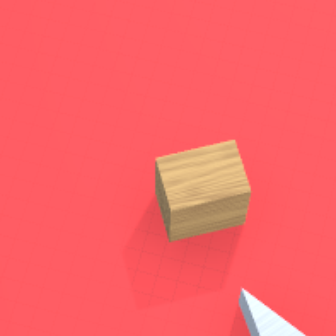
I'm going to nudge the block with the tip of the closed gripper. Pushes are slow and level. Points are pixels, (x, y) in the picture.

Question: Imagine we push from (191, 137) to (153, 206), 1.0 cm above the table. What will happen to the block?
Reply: It slides, and turns counterclockwise by about 25° (seen from above).
